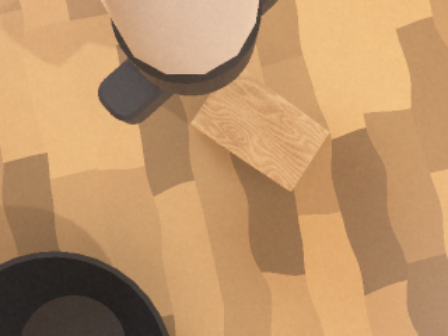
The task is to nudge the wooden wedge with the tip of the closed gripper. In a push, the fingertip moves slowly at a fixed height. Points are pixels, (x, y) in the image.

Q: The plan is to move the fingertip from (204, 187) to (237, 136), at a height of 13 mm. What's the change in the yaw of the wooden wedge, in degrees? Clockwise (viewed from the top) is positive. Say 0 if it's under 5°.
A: 0
